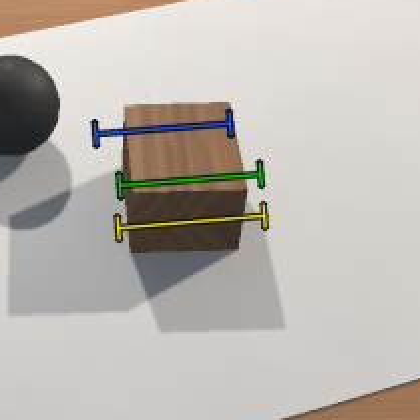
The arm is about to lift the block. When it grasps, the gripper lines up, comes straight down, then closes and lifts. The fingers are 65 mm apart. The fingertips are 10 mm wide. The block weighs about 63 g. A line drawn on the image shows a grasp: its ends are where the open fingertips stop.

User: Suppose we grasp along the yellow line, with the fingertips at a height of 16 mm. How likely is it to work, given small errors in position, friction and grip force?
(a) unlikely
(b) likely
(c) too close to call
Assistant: b
